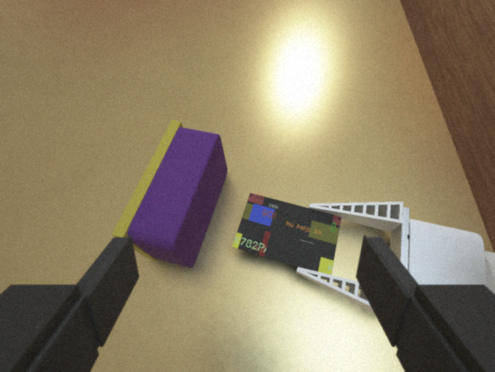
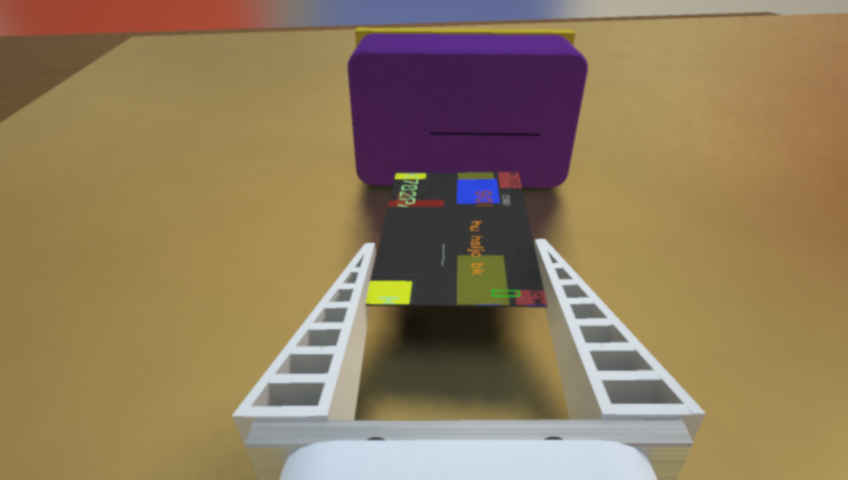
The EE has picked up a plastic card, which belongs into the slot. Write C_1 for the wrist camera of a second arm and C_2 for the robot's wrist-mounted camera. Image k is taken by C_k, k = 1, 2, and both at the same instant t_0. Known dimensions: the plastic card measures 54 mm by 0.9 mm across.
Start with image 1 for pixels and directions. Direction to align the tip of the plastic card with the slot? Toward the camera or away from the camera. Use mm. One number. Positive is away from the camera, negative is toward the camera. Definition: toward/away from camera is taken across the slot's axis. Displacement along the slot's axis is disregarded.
0.6
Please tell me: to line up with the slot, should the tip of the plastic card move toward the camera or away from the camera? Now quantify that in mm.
Away, 0.6 mm
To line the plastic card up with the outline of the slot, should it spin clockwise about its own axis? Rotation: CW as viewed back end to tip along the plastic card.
Yes
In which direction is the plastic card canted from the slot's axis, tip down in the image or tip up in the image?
Up
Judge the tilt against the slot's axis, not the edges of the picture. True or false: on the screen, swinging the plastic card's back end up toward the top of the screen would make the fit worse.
False
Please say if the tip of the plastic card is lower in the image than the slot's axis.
Yes
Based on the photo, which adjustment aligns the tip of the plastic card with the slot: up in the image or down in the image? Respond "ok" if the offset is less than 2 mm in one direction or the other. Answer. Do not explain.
Up
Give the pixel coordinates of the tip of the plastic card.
(241, 218)
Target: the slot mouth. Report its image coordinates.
(210, 194)
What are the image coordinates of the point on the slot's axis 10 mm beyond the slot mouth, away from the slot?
(220, 196)
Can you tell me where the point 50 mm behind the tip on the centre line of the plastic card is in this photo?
(295, 233)
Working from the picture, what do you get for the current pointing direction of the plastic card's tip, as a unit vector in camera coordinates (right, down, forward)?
[-0.95, -0.25, 0.18]
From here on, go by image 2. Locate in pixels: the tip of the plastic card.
(456, 173)
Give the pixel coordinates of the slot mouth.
(484, 134)
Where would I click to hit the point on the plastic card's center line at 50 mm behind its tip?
(455, 237)
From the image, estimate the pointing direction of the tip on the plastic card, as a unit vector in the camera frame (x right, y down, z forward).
[0.06, -0.57, 0.82]
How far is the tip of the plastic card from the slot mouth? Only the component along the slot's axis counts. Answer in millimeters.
34.0 mm
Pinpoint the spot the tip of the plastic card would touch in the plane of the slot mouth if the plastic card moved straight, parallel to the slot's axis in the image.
(454, 143)
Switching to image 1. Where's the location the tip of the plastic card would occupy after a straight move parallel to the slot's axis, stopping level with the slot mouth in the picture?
(206, 210)
